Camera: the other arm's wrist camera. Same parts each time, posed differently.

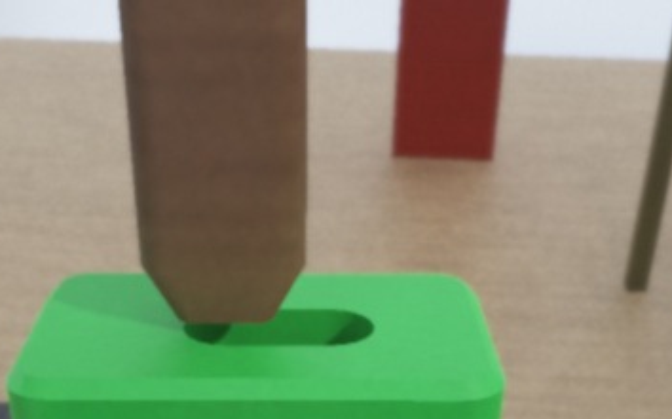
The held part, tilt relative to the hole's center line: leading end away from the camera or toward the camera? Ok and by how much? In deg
0°

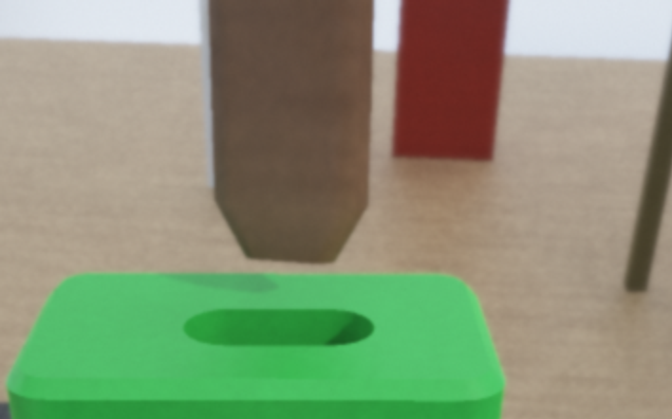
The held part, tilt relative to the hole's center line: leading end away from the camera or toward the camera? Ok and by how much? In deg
9° toward

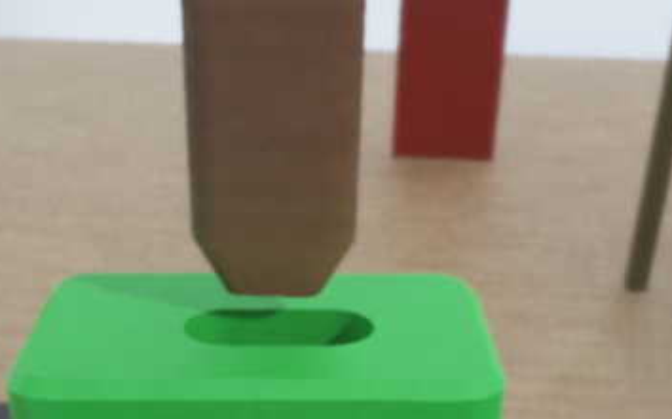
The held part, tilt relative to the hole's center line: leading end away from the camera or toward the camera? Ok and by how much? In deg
1° away

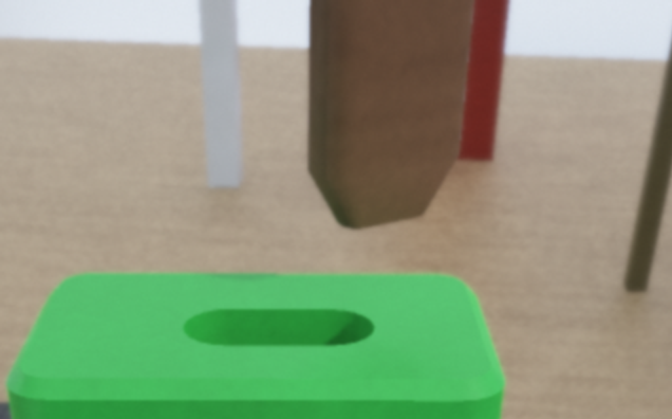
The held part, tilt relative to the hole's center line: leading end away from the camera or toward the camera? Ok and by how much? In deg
5° away

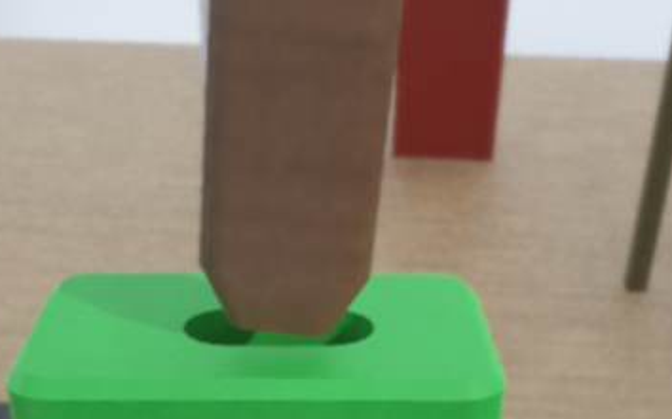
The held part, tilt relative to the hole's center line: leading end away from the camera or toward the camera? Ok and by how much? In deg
5° toward

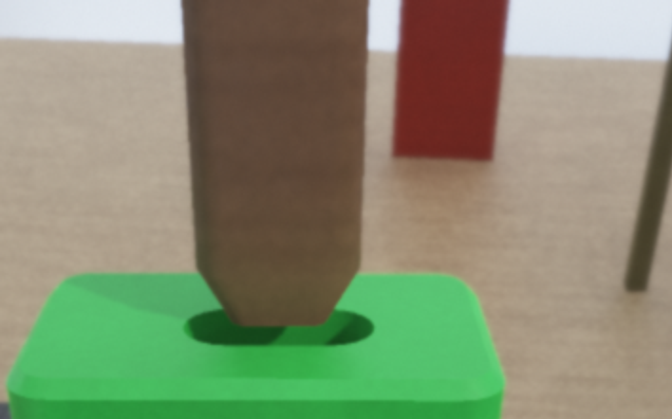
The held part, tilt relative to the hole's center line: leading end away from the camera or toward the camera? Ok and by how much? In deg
0°

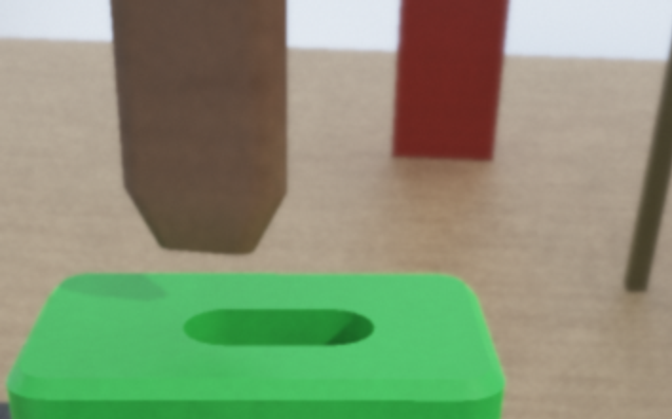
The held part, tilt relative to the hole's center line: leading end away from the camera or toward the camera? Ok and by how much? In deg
5° toward

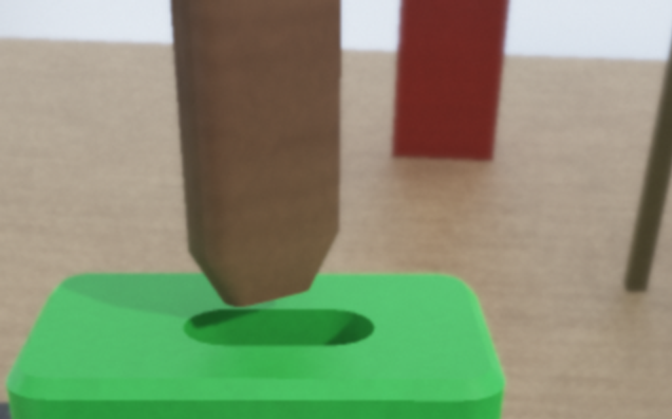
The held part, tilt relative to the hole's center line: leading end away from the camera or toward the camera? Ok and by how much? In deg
1° away
